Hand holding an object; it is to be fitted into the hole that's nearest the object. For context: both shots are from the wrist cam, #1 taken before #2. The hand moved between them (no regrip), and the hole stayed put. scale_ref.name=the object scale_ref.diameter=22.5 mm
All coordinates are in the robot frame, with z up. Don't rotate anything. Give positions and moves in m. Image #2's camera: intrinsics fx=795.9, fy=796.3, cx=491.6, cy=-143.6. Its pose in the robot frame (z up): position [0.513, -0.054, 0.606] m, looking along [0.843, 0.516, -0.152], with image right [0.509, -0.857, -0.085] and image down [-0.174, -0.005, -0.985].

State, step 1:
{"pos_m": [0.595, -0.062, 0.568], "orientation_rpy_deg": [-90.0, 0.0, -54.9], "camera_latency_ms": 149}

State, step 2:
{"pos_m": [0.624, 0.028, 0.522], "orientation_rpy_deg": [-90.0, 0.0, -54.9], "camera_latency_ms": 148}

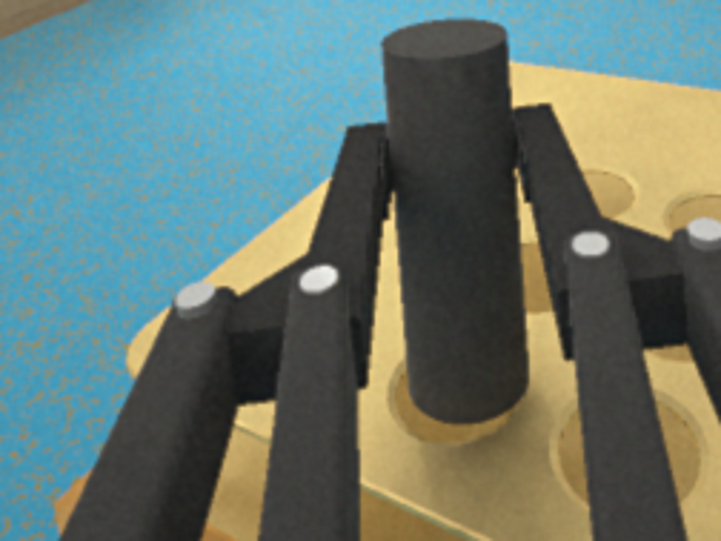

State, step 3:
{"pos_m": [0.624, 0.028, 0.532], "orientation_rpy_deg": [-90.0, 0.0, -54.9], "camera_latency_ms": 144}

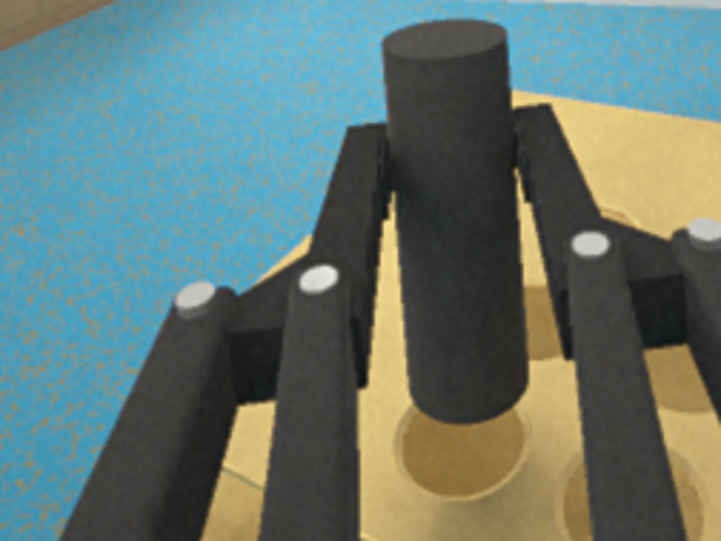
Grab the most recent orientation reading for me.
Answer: [-90.0, 0.0, -54.9]
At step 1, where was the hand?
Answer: [0.595, -0.062, 0.568]
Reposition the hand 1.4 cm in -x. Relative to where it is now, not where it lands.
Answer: [-0.014, 0.000, 0.000]
